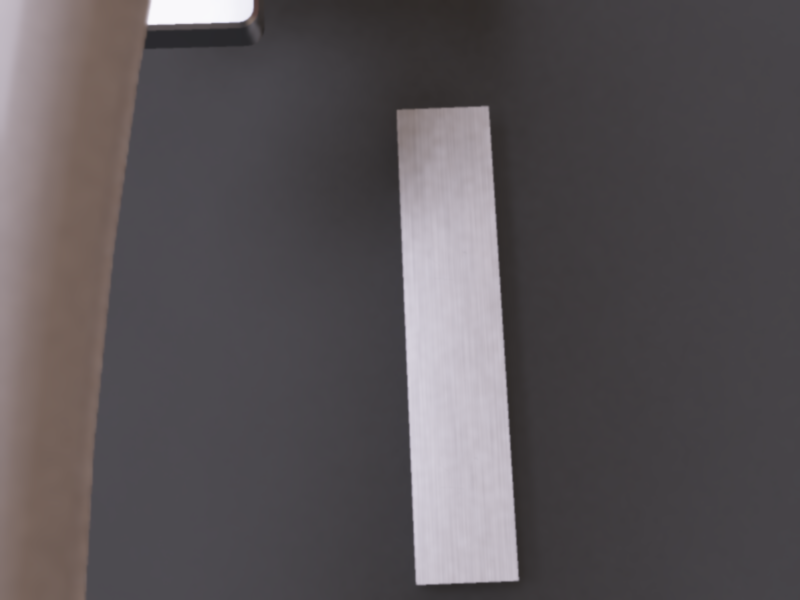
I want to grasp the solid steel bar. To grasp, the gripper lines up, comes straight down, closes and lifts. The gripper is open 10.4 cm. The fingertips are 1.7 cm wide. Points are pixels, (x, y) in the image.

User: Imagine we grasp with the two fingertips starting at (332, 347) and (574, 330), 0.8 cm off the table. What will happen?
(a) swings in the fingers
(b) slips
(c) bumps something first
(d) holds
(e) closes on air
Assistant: d
